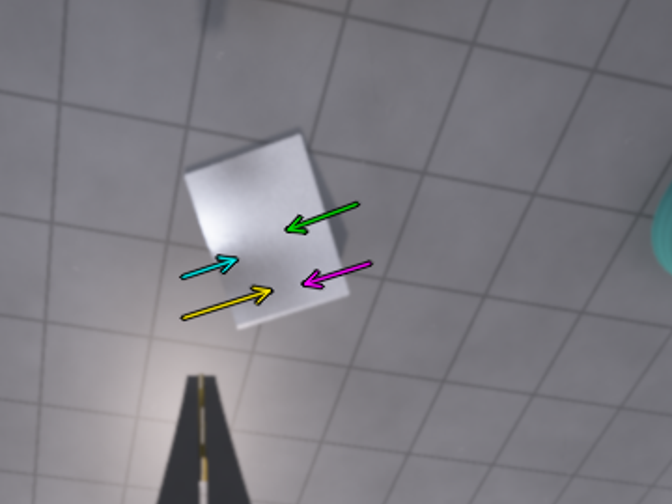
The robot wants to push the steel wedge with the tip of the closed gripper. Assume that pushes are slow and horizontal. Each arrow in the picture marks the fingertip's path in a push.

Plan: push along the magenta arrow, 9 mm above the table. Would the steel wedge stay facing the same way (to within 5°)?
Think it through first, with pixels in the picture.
The push goes from (369, 263) to (305, 284).
In the picture, it goes mostly left.
The center of mass is at (272, 249).
The push's line passes below the center of mass.
Pushing left, below the center of mass, turns it clockwise.
Answer: No
